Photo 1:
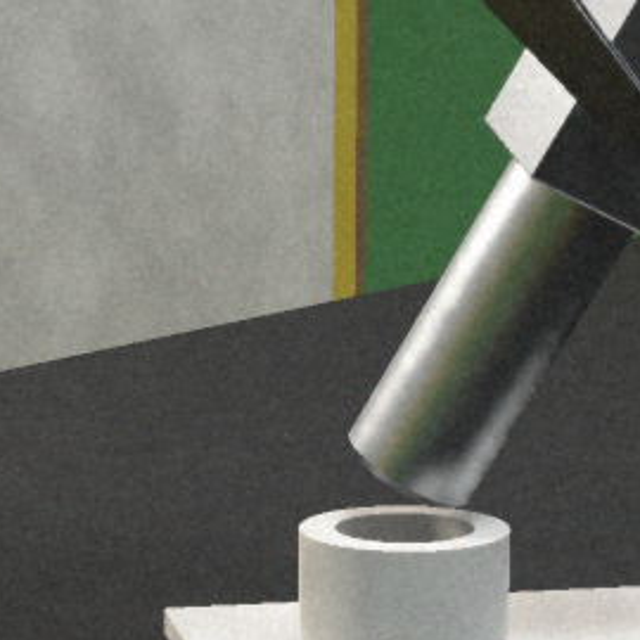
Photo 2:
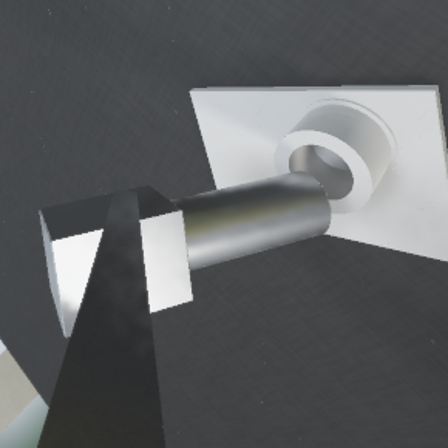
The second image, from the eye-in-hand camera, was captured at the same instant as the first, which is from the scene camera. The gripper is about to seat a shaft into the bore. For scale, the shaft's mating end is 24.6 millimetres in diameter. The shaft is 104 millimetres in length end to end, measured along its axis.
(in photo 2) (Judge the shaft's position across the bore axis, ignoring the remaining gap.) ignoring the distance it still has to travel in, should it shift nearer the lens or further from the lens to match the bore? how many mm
nearer the lens, 7.9 mm

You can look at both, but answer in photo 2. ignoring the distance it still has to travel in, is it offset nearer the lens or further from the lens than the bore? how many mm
further from the lens, 7.9 mm

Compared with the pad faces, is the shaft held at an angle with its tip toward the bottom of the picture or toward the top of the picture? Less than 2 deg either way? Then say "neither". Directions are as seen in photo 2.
up

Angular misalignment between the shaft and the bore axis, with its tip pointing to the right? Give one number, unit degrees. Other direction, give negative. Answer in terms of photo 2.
29.4

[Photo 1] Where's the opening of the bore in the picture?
[404, 527]

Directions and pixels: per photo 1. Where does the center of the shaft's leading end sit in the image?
[403, 475]

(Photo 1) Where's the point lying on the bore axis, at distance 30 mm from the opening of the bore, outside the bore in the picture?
[406, 359]

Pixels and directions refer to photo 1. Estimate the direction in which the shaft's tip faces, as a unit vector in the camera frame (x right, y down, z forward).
[-0.47, 0.81, 0.36]

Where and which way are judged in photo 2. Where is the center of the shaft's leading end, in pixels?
[311, 201]

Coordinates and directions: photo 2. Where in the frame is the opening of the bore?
[319, 172]

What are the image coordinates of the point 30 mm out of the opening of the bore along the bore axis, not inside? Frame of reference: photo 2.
[286, 216]

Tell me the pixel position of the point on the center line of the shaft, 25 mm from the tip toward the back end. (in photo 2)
[255, 215]

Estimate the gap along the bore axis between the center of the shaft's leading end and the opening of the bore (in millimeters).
7.7

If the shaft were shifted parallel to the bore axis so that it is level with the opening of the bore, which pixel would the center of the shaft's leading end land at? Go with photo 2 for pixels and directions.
[319, 190]

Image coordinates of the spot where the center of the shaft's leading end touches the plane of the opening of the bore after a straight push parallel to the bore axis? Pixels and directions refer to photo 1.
[402, 517]

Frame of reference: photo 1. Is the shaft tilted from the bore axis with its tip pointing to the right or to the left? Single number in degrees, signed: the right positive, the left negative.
-29.3

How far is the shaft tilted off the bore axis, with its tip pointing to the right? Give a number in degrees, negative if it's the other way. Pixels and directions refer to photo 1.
-29.3

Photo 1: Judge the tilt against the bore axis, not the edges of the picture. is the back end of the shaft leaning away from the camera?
no

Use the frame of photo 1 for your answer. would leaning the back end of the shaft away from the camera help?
yes
